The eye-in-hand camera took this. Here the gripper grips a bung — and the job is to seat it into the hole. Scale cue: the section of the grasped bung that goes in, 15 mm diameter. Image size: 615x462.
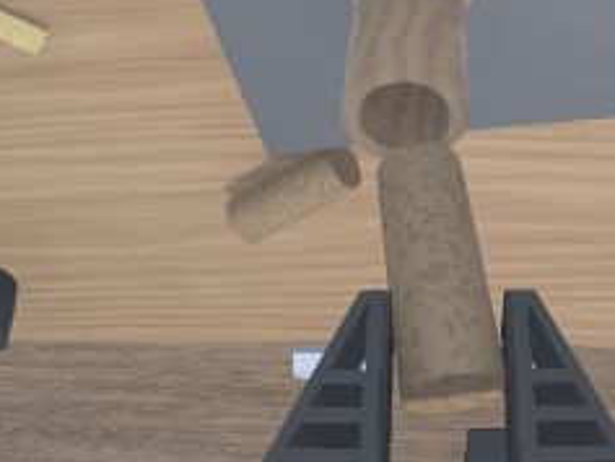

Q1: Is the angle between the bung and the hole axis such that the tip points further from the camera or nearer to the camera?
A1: nearer

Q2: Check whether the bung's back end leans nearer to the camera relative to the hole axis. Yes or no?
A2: no

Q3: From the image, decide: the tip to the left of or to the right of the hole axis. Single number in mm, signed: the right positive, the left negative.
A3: 3

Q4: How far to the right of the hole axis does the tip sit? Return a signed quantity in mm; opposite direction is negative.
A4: 3

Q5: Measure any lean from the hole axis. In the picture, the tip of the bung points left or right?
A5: left

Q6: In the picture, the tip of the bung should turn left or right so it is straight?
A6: right

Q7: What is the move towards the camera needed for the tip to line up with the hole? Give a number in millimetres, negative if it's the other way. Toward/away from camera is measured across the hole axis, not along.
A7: 6

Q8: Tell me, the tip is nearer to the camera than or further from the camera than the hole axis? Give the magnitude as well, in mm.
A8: 6 mm further
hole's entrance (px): (404, 117)
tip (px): (418, 169)
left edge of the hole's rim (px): (358, 116)
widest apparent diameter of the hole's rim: 93 px
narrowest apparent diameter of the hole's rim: 68 px
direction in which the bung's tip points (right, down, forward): [-0.16, -0.91, 0.38]
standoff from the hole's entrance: 7 mm
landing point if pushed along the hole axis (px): (419, 141)
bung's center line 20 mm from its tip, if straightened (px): (416, 265)
